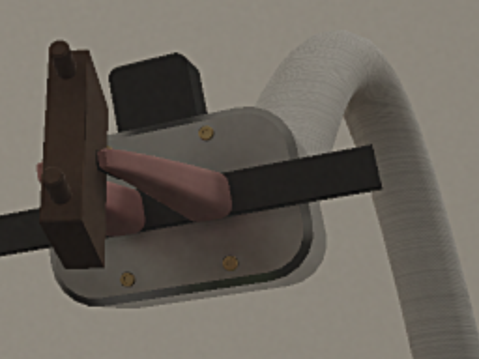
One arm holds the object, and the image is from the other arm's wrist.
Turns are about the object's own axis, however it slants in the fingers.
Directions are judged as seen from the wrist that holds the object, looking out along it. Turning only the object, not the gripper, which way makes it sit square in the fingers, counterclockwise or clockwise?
Clockwise
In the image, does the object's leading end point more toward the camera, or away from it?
Toward
